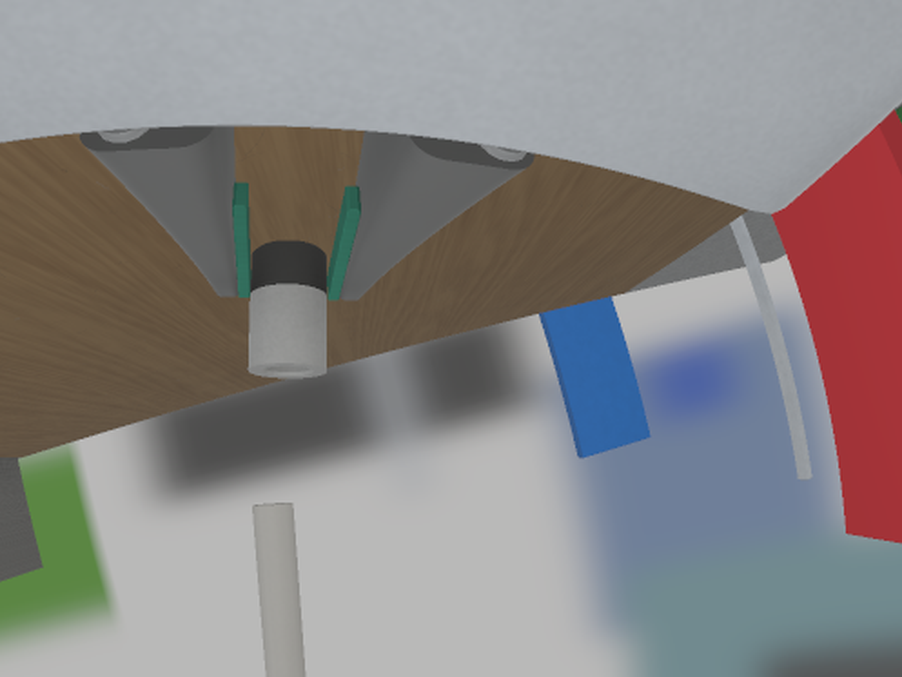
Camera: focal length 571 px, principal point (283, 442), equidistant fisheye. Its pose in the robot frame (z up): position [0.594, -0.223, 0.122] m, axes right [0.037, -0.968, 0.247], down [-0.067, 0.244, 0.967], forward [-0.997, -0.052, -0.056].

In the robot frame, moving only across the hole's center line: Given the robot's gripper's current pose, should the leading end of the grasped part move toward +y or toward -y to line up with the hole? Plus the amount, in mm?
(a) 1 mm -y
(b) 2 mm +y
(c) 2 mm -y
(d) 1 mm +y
c
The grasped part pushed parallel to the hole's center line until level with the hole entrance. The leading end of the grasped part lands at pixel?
(274, 366)
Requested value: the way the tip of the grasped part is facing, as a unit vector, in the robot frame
[0.00, -0.18, -0.98]
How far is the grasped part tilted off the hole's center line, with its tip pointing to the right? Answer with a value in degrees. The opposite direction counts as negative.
-5
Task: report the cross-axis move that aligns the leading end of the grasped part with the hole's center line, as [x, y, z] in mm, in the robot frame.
[-4.4, -2.4, 0.6]
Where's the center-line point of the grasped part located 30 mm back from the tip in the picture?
(284, 665)
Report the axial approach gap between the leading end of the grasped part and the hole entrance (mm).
25 mm
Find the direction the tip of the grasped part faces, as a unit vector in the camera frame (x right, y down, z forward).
[-0.07, -1.00, 0.06]
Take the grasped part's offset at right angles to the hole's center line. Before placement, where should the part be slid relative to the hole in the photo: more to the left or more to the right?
It should be slid more to the right.
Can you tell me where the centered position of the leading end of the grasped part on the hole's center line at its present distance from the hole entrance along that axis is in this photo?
(285, 503)
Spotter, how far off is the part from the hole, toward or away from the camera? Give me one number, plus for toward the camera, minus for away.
+4 mm
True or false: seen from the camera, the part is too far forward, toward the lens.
True
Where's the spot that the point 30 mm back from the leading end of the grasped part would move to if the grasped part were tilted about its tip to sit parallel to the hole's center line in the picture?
(270, 666)
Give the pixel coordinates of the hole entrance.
(287, 371)
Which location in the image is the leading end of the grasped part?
(272, 504)
